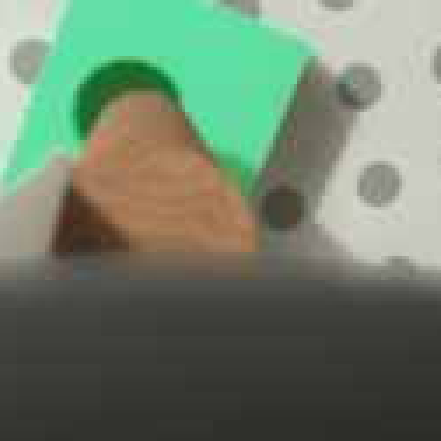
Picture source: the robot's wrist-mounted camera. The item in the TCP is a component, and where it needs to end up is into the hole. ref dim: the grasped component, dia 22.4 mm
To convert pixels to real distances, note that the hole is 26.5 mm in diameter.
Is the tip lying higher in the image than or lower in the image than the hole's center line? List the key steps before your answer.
Tip at (145, 142), hole at (130, 116)
Gap along the axis ≈ 24.9 mm
Pushed straight in, it lands at (144, 124)
Its miss has a component of 8.4 px down in the image
Scale that way ≈ 4.12 px/mm
Offset = 8.4 / 4.12 = 2.0 mm
Answer: Lower

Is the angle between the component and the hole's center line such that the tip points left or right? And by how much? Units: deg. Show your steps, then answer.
Tip at (145, 142)
50 mm back along its center line: (146, 175)
If it were straight, that would be at (148, 196)
The difference has a component of 1.8 px left
At about 6.18 px/mm, that's 1.8 / 6.18 = 0.3 mm
Its tail end leans asin(0.3 / 50) = 0° that way
Answer: 0°

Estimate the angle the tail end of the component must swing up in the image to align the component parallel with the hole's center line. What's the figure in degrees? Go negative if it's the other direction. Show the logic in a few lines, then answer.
Tip at (145, 142)
50 mm back along its center line: (146, 175)
If it were straight, that would be at (148, 196)
The difference has a component of 21.0 px up in the image
At about 6.03 px/mm, that's 21.0 / 6.03 = 3.5 mm
Its tail end leans asin(3.5 / 50) = 4° that way, so its tip points down in the image
Answer: -4

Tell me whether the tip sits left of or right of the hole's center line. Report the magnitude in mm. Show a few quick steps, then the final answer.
Tip at (145, 142), hole at (130, 116)
Gap along the axis ≈ 24.9 mm
Pushed straight in, it lands at (144, 124)
Its miss has a component of 14.3 px right
Scale that way ≈ 4.17 px/mm
Offset = 14.3 / 4.17 = 3.4 mm
Answer: 3.4 mm right
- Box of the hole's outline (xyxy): [75, 61, 185, 170]
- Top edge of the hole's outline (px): (130, 61)
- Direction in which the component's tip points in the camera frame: [0.01, -0.13, 0.99]
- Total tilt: 4°
